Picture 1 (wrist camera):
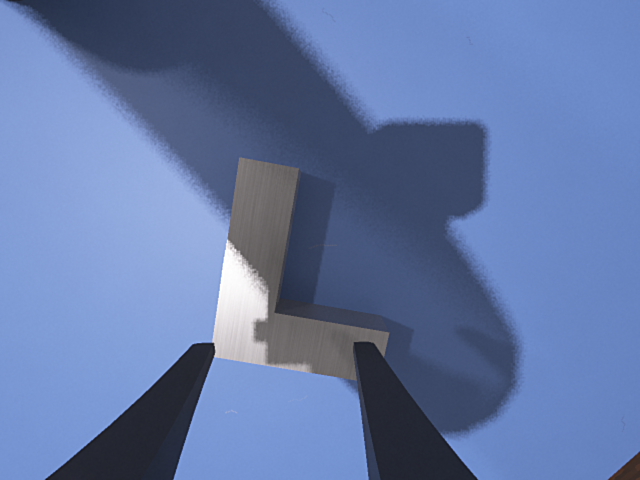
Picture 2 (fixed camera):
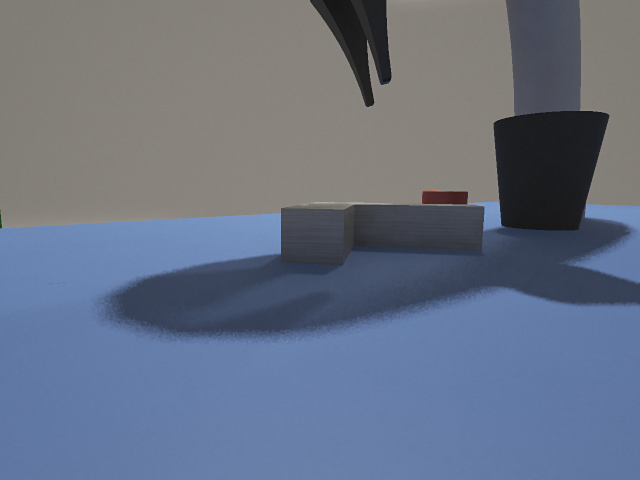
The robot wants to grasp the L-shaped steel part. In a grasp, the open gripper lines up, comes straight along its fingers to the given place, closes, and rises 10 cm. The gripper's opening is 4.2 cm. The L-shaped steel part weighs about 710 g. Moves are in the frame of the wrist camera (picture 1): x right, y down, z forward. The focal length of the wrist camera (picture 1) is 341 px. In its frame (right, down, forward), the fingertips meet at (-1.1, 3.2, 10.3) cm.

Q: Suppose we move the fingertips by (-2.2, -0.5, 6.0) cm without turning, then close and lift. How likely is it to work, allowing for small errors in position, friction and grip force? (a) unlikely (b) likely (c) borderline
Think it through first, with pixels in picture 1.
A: Open fingertips: (208, 297) and (295, 297)
Their height above the table: 1.8 cm
Way in: clear.
The fingers overlap it by 0.6 cm from their tips.
Width at the pads: 2.8 cm
Once gripped, the pads press on it about 10° from head-on.
Weight: about 710 g
Center of mass: (283, 290)
The pads can hold that.
Answer: b

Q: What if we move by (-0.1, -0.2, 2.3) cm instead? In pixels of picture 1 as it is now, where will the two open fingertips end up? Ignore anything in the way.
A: (230, 322) and (343, 322)

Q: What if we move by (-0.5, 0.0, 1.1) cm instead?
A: (210, 336) and (335, 336)

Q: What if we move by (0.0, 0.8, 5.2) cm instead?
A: (250, 327) and (342, 327)

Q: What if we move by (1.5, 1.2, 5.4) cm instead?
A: (283, 336) and (374, 336)

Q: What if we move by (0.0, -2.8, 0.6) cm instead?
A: (220, 254) and (351, 254)

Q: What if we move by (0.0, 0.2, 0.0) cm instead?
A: (214, 355) and (353, 354)
